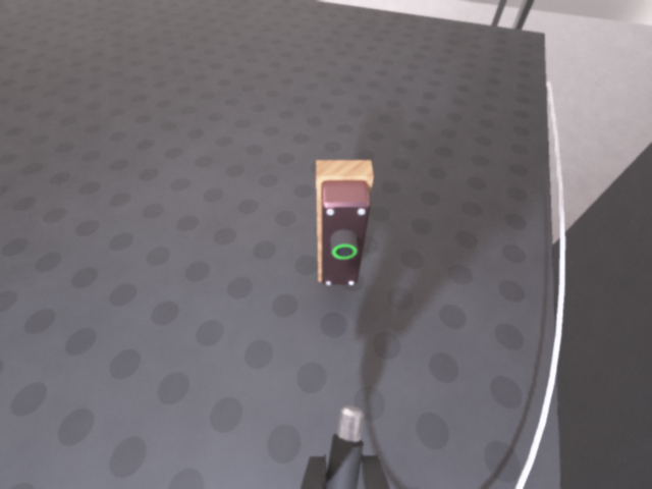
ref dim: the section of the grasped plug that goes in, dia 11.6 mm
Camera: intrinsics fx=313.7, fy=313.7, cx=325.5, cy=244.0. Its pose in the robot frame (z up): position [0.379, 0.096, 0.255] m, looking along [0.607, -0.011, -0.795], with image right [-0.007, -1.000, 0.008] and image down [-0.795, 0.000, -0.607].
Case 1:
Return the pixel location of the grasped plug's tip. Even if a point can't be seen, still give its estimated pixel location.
(352, 408)

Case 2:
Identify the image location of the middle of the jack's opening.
(344, 251)

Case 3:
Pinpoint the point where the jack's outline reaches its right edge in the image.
(353, 251)

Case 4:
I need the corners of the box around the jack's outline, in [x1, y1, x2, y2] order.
[335, 246, 353, 257]

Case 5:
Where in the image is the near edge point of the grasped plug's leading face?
(352, 411)

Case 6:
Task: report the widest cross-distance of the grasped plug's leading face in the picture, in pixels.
17 px

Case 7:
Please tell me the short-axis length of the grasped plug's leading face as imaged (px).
5 px

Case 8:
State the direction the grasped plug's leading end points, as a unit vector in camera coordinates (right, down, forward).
[0.18, -0.96, 0.19]

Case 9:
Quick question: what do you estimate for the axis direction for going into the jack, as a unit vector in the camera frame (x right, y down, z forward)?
[-0.01, -0.79, 0.61]

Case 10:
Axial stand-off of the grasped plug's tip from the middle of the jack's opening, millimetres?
89 mm

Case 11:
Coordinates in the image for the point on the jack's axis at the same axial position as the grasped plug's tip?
(354, 405)

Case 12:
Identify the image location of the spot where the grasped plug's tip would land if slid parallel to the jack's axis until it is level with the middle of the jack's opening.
(343, 259)

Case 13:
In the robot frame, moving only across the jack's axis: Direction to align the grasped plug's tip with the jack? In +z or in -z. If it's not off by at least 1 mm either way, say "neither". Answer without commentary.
+z

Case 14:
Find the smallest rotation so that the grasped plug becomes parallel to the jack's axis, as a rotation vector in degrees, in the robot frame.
[0, 26, 11]

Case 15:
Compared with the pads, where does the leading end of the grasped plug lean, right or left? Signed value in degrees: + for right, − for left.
+12

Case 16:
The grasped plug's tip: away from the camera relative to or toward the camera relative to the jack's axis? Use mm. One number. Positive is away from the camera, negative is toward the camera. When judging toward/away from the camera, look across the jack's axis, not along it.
+8

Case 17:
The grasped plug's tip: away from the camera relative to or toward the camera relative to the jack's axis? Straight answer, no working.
Away

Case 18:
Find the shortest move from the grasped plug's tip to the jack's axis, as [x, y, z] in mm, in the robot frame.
[0.0, 0.1, 8.3]

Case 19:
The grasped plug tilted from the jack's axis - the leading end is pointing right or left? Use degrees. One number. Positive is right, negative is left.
+13

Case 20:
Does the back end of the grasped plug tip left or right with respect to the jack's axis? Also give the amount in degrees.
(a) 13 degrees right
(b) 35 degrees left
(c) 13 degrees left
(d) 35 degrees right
c

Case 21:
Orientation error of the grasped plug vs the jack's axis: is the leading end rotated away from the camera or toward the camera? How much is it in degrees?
Toward, 25 degrees

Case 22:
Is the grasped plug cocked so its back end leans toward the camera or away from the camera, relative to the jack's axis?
Away

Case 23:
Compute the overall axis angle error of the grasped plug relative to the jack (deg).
28 degrees
